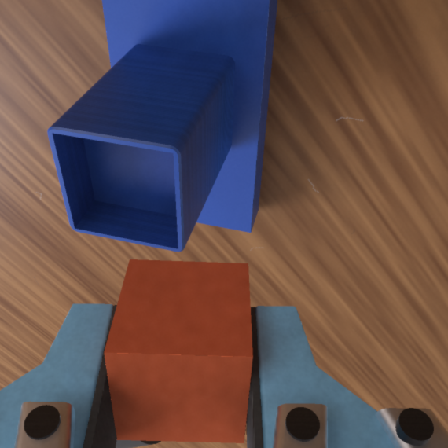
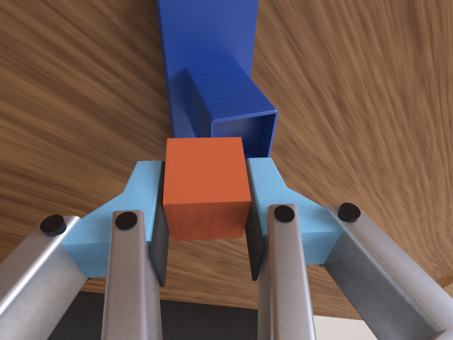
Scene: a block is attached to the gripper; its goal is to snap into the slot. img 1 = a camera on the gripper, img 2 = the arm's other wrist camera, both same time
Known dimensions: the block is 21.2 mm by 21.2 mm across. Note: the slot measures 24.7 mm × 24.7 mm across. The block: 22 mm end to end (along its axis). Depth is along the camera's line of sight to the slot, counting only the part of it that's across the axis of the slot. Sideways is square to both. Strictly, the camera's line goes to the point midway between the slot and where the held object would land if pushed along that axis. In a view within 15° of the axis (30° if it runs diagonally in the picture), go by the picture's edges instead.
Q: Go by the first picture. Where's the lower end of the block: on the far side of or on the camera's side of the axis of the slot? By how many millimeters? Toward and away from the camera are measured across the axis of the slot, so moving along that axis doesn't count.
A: 1.4 mm to the far side
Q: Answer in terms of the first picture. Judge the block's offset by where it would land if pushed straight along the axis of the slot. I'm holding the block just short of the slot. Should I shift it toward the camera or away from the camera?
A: I should shift it toward the camera.
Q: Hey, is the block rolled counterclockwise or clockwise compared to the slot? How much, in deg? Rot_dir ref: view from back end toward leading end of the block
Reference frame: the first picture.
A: 0 degrees
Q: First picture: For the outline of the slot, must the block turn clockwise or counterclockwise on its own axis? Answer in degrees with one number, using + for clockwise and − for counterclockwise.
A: 0
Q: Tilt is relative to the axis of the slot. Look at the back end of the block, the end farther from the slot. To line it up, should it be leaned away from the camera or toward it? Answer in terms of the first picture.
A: Away
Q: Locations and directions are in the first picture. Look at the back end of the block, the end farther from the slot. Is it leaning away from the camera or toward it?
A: Toward it
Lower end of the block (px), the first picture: (189, 305)
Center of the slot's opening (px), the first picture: (119, 194)
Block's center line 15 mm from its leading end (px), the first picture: (183, 367)
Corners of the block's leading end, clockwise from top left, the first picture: (129, 259), (248, 263), (241, 345), (137, 342)
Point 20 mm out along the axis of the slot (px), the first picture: (73, 260)
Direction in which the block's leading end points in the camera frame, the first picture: [0.00, -0.56, 0.83]
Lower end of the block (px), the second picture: (204, 161)
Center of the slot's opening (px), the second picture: (243, 144)
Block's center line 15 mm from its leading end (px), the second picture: (206, 201)
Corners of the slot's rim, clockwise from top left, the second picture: (213, 123), (276, 113), (266, 161), (213, 172)
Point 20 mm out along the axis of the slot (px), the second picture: (263, 179)
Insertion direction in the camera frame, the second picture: [-0.32, -0.67, 0.67]
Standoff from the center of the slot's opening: 16.1 mm
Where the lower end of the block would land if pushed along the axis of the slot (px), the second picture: (192, 131)
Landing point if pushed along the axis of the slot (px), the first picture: (211, 248)
